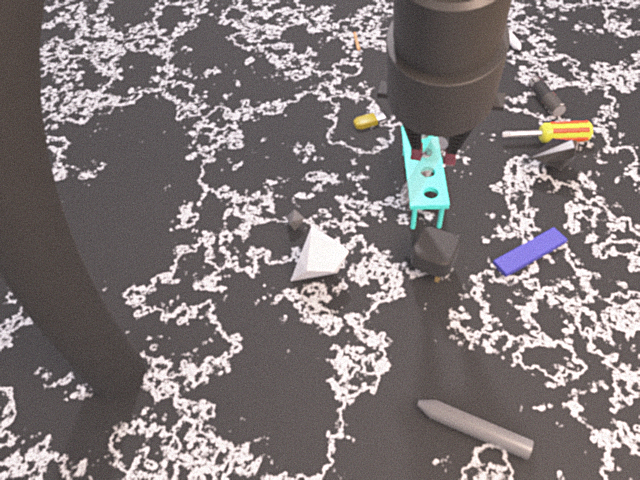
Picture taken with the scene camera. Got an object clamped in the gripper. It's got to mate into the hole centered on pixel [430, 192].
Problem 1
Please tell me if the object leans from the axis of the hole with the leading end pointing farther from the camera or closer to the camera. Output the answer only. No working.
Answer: Farther
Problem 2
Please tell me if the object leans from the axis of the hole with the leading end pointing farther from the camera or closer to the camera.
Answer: Farther
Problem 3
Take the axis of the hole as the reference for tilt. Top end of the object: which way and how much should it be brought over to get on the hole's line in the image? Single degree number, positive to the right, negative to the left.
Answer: -17.1°
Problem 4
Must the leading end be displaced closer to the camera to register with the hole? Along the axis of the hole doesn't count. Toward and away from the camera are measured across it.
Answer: No
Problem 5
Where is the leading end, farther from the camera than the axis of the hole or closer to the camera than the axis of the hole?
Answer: Closer
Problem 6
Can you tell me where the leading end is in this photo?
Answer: (402, 203)
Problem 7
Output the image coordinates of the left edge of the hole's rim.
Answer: (422, 192)
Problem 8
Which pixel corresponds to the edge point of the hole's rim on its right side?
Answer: (439, 193)
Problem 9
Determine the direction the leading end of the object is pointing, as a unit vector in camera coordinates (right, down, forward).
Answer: [-0.21, 0.51, 0.83]
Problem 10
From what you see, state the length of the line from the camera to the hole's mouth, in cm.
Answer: 57.9 cm
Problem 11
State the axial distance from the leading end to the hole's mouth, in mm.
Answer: 2.8
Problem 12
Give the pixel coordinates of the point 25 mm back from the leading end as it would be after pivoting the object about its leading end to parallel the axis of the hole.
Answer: (404, 187)
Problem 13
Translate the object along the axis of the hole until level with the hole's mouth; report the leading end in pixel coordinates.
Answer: (402, 205)
